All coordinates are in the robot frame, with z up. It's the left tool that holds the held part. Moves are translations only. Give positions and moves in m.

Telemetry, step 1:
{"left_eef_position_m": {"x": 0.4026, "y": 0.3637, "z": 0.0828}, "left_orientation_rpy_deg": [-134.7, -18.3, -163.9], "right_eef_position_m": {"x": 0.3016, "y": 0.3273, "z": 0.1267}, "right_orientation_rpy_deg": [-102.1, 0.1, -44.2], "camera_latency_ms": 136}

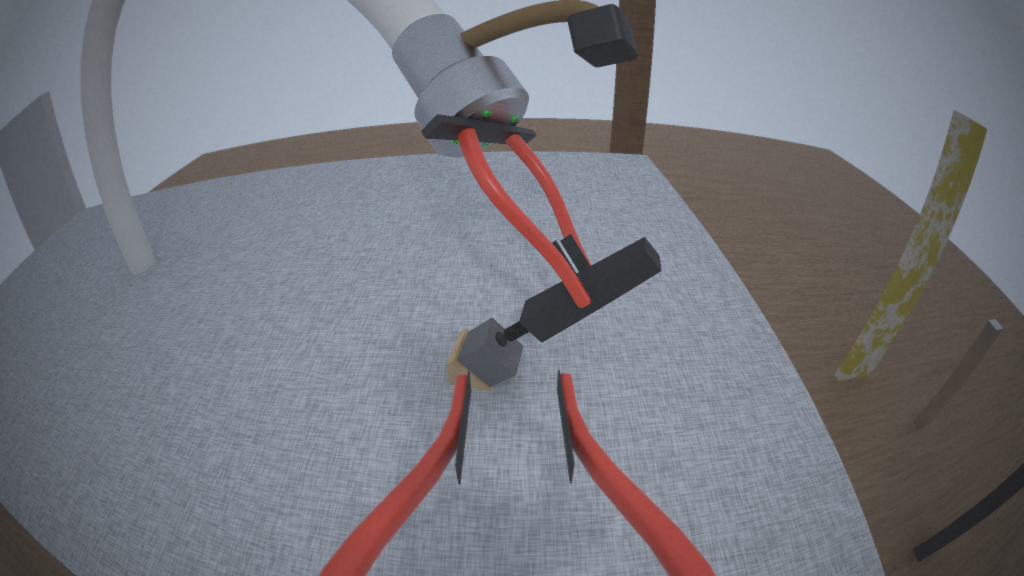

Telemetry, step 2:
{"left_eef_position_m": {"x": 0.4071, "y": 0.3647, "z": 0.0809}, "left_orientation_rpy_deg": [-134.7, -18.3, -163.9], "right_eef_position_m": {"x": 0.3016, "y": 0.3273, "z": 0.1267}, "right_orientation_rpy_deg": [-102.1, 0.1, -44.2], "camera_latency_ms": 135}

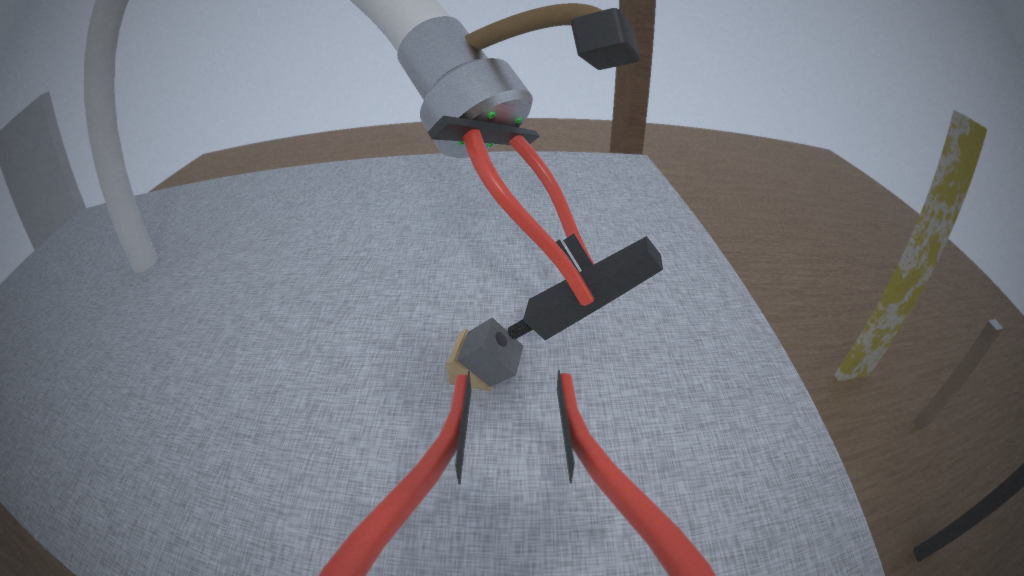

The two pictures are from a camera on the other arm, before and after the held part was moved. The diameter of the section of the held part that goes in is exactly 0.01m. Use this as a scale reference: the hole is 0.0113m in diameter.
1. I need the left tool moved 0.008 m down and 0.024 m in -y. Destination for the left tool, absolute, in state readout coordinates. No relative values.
{"x": 0.4071, "y": 0.3407, "z": 0.0729}
